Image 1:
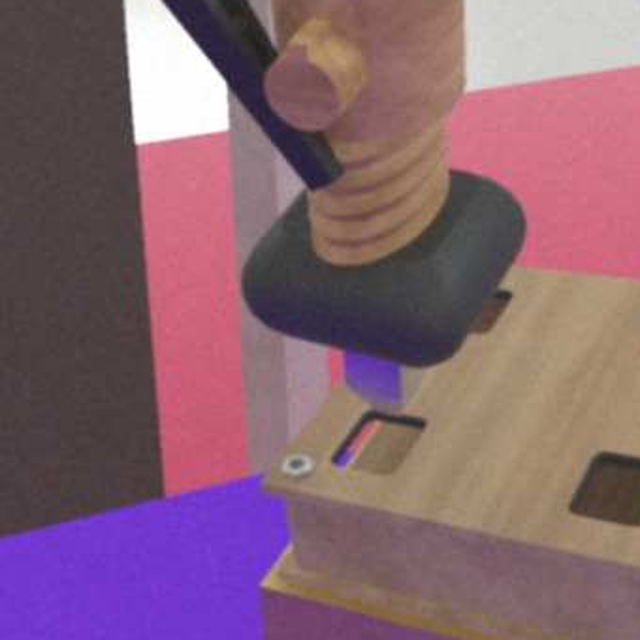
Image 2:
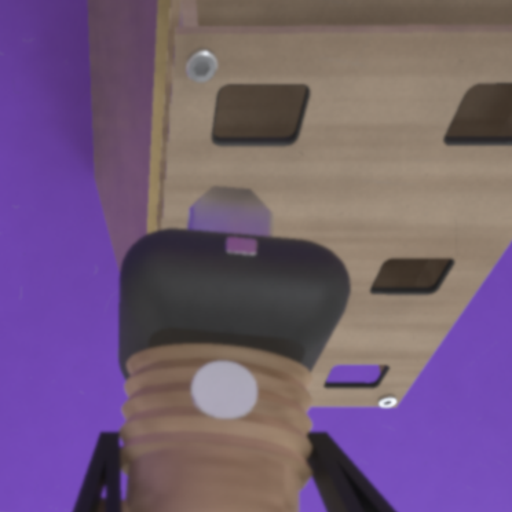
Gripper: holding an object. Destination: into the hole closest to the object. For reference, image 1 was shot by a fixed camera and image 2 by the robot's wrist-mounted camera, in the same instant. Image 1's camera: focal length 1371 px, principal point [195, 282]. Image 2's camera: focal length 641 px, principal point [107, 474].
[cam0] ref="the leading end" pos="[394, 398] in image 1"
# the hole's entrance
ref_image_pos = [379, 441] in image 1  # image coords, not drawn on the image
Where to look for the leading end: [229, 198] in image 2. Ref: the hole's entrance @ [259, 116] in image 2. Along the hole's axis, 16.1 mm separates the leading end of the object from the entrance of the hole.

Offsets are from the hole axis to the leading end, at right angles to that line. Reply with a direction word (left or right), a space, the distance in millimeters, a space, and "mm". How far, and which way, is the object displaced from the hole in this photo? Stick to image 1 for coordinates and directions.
right 3.9 mm
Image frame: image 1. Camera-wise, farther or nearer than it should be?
Nearer
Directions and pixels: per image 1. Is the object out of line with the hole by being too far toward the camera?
Yes
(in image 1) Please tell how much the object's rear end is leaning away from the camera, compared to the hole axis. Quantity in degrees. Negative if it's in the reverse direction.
-8
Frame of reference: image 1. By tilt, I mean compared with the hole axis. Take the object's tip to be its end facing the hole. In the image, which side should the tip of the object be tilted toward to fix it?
Right
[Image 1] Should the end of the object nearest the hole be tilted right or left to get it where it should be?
right
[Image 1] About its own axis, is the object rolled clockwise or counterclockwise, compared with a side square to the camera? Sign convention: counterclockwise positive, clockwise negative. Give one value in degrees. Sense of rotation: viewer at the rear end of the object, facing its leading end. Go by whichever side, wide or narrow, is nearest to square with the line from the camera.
-26
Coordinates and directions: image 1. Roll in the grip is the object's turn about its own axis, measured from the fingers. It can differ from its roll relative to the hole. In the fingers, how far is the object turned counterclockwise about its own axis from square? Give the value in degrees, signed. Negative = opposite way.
0
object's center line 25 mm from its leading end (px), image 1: [387, 292]
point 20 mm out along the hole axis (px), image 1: [367, 356]
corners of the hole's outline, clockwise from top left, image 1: [368, 409], [427, 420], [390, 475], [329, 462]
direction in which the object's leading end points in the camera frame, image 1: [0.14, 0.79, 0.59]
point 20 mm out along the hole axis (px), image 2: [267, 179]
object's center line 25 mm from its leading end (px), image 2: [223, 293]
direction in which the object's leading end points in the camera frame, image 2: [0.12, -0.92, 0.36]
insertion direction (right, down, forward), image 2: [0.02, -0.89, 0.46]
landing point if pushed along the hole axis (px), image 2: [224, 149]
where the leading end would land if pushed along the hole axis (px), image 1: [403, 467]
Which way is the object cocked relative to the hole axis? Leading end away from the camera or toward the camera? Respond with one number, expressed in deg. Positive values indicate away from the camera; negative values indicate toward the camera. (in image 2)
-4
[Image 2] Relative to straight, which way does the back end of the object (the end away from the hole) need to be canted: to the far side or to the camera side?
Camera side
